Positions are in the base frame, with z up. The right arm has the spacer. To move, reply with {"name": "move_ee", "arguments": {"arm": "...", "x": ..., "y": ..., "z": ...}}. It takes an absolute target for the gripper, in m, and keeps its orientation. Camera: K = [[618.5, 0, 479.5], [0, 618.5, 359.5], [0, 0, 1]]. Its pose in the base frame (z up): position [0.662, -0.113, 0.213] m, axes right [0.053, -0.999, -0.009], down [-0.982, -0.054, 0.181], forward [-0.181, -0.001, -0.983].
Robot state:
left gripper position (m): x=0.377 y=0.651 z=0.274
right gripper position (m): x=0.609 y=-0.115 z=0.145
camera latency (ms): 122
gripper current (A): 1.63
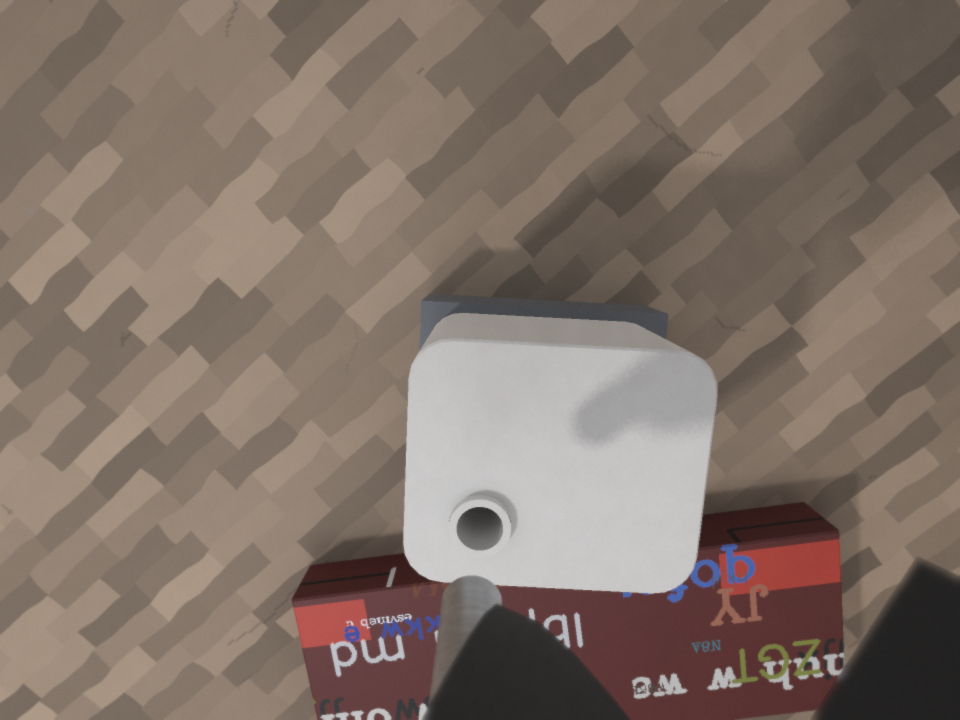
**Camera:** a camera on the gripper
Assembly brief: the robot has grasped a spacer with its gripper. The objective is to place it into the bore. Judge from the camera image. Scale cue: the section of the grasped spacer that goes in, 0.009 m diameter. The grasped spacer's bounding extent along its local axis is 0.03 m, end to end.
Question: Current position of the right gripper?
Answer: x=0.609 y=-0.115 z=0.145
